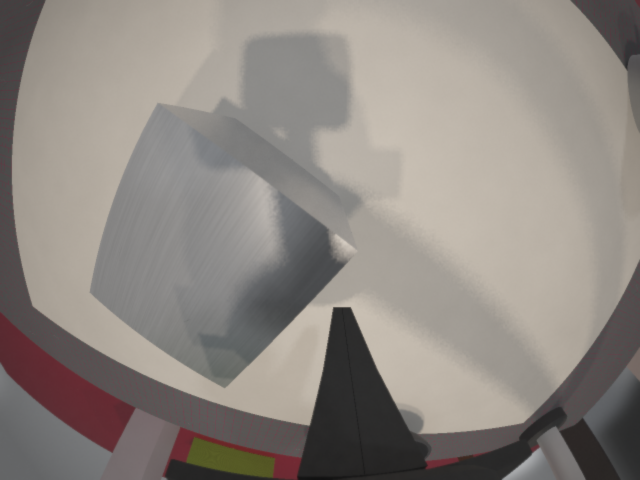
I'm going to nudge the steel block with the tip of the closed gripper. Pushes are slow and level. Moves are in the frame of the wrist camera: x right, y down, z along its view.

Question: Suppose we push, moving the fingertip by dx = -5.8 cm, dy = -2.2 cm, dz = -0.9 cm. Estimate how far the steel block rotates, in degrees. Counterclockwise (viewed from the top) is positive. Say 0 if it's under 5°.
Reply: -32

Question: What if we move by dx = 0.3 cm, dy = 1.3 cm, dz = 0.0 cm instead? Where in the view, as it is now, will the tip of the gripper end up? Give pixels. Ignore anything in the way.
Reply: (346, 346)

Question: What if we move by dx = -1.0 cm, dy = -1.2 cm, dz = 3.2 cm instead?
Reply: (319, 281)

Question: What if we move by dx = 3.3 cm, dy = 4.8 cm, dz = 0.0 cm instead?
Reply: (403, 403)
